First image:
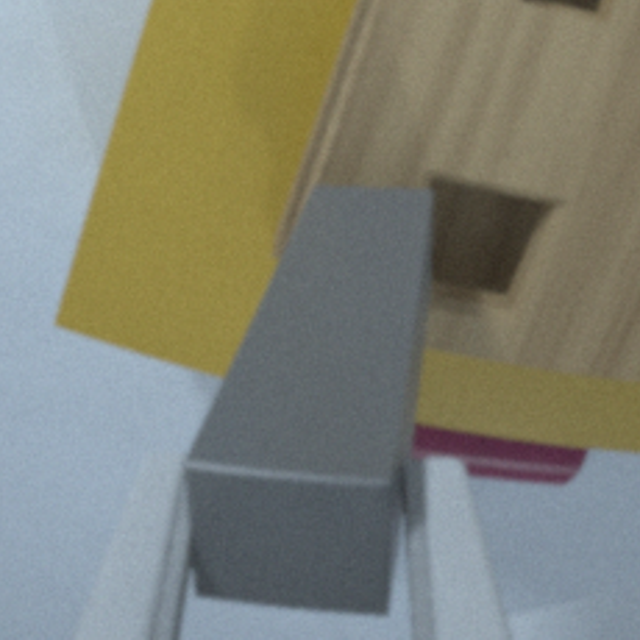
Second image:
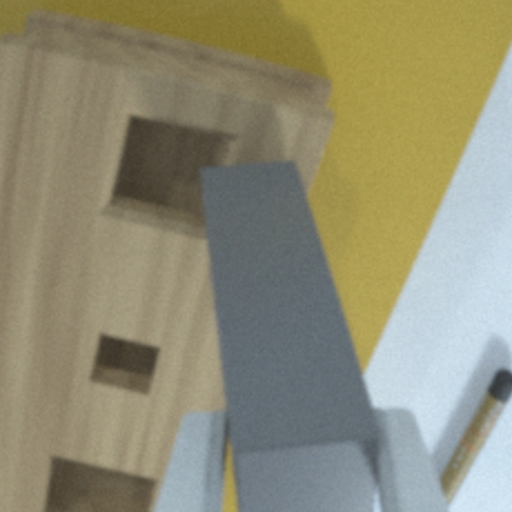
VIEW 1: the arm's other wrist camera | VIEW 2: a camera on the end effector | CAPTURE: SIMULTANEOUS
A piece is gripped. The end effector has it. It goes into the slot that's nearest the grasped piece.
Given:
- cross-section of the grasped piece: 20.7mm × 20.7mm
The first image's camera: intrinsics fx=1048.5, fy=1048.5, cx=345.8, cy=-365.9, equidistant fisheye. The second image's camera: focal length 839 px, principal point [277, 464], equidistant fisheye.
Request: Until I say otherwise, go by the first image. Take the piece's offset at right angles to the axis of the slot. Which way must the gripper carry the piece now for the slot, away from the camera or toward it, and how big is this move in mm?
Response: Away from the camera, 9 mm.
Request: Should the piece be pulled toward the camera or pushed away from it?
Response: pushed
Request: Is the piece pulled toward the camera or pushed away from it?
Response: pulled
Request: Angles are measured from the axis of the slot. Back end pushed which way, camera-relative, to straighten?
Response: Away from the camera.
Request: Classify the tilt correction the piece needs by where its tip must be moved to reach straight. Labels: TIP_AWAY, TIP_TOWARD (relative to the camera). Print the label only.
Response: TIP_TOWARD
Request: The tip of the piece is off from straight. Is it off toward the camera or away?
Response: away
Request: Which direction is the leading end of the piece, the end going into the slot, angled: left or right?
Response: right
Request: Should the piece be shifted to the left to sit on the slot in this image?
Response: No
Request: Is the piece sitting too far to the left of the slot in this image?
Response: Yes
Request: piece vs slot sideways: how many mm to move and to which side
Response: 17 mm, right
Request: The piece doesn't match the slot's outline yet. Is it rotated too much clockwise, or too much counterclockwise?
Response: It's rotated too much counterclockwise.
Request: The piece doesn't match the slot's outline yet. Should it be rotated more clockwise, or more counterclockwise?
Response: It should be rotated more clockwise.
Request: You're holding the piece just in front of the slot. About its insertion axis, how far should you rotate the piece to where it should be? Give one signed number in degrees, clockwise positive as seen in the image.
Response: +18°
